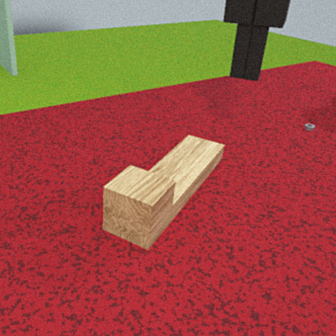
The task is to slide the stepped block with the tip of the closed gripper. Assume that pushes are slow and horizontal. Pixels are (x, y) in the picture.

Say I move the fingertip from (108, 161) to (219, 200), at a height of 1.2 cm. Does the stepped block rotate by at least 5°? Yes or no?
Yes
